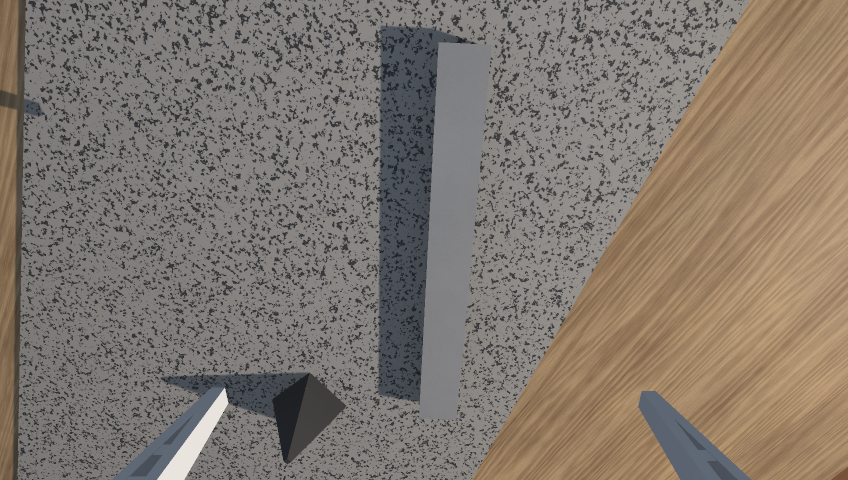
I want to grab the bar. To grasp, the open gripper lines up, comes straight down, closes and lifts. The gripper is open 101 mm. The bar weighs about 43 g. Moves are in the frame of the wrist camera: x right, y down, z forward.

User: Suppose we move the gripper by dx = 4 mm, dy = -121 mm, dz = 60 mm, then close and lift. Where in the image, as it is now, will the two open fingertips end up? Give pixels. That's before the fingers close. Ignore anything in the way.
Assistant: (310, 28) and (570, 26)

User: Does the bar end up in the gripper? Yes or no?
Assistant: No
